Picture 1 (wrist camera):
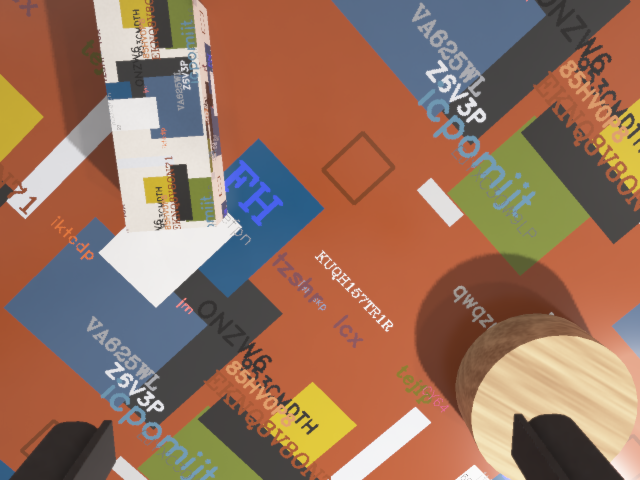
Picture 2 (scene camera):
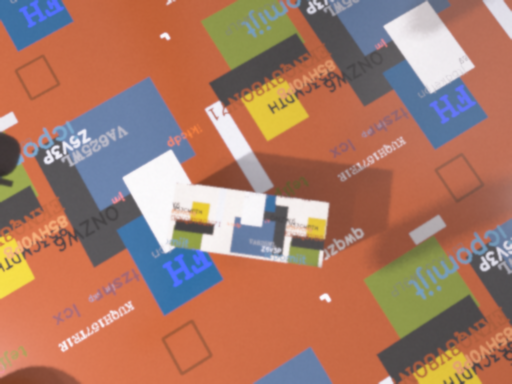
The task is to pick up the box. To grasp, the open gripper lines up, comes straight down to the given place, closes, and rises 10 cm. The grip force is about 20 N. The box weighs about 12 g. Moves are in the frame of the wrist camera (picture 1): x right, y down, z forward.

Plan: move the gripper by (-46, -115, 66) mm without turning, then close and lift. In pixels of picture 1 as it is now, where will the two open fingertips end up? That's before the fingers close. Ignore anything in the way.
(47, 9) and (298, 8)

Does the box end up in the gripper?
Yes.
